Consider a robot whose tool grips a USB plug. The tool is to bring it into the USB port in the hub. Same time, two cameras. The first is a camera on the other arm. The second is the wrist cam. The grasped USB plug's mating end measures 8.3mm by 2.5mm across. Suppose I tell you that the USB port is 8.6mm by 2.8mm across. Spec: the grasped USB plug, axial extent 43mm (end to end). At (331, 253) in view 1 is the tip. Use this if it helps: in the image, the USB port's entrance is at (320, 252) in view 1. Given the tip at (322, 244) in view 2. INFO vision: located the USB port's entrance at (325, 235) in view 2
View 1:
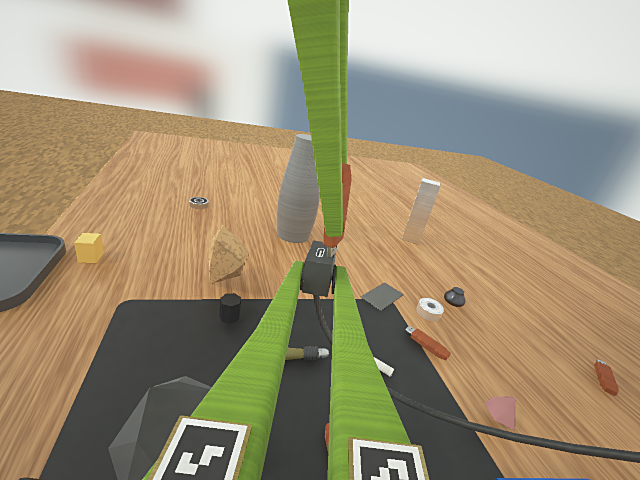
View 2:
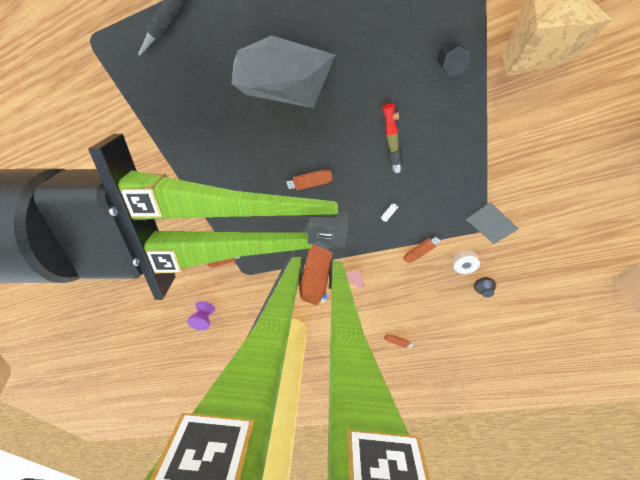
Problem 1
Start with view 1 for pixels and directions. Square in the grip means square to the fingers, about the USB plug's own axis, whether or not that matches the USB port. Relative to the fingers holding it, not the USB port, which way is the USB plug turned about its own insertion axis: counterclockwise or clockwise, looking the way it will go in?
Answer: Clockwise

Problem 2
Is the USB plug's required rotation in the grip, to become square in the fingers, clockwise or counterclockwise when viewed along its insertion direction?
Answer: Counterclockwise

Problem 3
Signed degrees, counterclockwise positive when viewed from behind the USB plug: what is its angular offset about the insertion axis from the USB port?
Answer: -17

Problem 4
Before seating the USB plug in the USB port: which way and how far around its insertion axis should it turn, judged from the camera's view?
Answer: counterclockwise 17°

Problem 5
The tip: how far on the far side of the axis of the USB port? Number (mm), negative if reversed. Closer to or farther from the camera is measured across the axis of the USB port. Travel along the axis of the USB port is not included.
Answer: -2

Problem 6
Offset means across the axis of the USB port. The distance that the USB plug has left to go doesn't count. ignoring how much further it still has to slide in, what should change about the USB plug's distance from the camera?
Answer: make it farther
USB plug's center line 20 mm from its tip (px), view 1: (336, 216)
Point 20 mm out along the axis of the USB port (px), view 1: (324, 213)
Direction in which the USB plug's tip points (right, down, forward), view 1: [-0.08, 0.85, 0.51]
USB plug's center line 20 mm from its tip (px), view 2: (317, 267)
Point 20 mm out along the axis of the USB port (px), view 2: (323, 258)
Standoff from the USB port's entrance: 1 mm
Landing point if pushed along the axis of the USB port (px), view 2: (322, 243)
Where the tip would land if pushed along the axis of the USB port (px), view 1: (331, 255)
